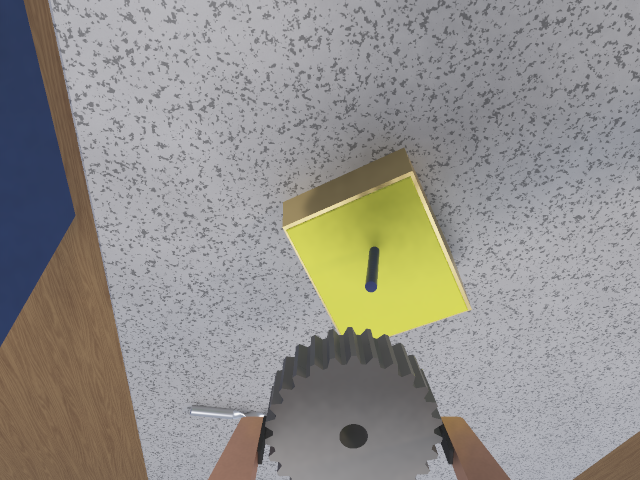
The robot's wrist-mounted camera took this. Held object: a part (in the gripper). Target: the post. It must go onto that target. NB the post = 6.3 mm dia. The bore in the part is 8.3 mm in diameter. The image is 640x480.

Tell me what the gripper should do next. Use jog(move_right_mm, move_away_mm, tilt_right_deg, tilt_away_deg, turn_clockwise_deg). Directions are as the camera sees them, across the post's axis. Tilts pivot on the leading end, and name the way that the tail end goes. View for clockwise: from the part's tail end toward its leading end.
jog(3.5, 3.2, -8, 7, 0)
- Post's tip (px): (371, 286)
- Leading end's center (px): (349, 399)
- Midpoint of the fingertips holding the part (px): (351, 421)
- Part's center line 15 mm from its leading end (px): (352, 429)
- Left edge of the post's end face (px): (364, 286)
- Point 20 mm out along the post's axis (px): (369, 306)
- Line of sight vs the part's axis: 34.3°
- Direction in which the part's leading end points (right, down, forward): [0.00, -0.25, 0.97]
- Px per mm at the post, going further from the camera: 1.8
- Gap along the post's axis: 89 mm
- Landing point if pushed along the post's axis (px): (364, 280)
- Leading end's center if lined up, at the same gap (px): (359, 408)
